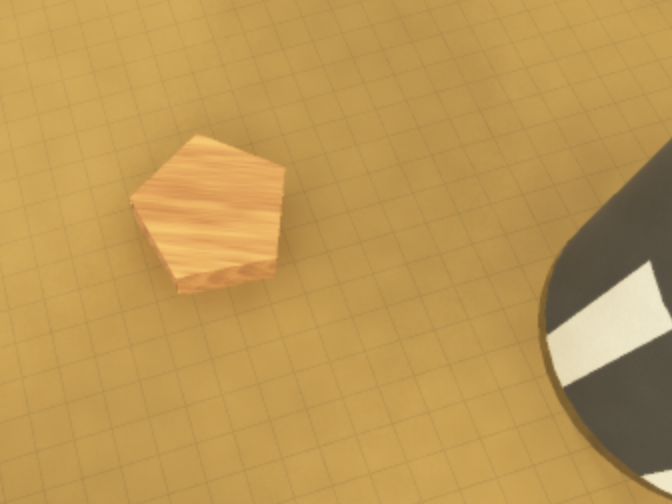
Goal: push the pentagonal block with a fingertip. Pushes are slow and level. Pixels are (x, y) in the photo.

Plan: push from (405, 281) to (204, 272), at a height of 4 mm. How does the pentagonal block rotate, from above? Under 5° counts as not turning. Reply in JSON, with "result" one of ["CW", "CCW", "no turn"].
{"result": "CW"}
